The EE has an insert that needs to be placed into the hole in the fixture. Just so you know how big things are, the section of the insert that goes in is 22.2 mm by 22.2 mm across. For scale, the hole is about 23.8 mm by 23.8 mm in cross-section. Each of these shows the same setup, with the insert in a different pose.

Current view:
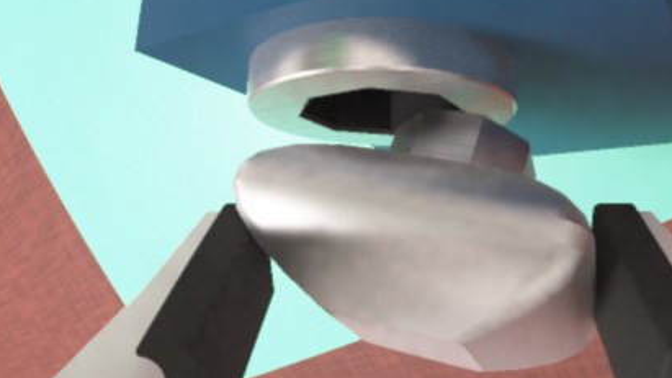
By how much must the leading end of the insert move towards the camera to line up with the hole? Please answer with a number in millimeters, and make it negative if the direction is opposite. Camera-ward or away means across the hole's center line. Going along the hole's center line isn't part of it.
3

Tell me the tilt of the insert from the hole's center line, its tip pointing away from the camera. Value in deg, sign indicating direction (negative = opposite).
12

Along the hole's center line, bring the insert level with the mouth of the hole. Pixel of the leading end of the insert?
(468, 119)

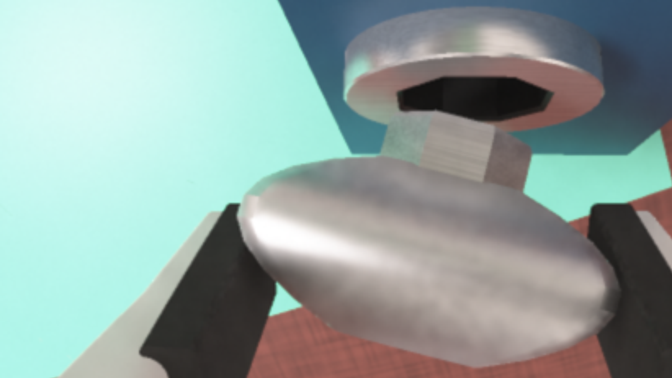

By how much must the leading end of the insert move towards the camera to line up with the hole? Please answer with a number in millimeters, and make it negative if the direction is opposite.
-5

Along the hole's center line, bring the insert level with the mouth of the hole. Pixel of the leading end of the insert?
(461, 93)

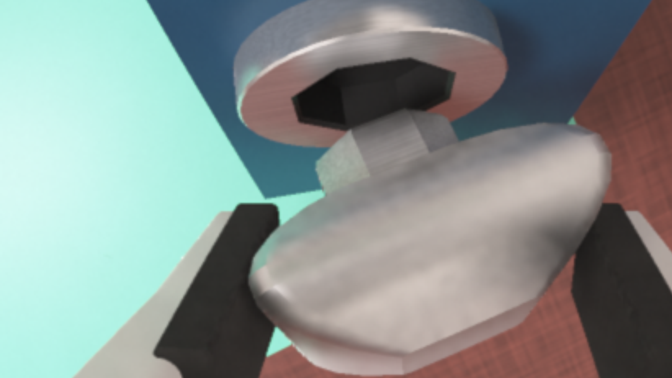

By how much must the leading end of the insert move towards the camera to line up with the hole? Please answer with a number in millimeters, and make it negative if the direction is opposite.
6

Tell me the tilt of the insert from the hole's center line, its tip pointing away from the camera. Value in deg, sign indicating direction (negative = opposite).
7

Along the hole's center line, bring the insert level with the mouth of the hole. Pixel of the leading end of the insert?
(373, 111)
